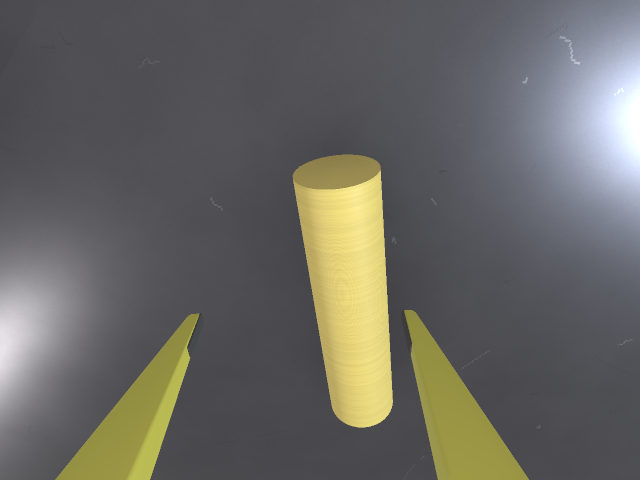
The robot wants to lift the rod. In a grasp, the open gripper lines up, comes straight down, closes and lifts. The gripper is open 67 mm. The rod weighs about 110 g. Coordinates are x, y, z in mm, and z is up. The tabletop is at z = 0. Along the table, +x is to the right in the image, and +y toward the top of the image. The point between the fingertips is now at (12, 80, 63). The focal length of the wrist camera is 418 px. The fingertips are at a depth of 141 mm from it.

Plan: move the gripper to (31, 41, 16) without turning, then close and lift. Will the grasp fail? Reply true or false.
false

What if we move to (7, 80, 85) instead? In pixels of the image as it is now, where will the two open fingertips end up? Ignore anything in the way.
(166, 369) and (396, 366)

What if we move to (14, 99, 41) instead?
(215, 237) and (402, 233)

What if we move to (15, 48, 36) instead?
(235, 331) and (389, 329)

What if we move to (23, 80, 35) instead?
(247, 270) and (418, 267)
